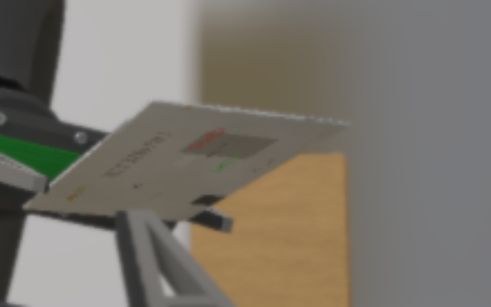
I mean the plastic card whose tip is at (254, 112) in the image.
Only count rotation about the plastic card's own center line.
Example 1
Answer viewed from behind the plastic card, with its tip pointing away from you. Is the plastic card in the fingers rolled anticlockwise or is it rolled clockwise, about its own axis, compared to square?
clockwise
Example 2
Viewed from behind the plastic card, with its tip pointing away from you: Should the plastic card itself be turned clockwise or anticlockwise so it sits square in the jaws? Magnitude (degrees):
anticlockwise, 7°
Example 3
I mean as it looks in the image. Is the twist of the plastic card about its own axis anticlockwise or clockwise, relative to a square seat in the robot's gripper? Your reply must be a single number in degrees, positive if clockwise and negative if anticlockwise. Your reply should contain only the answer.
-7
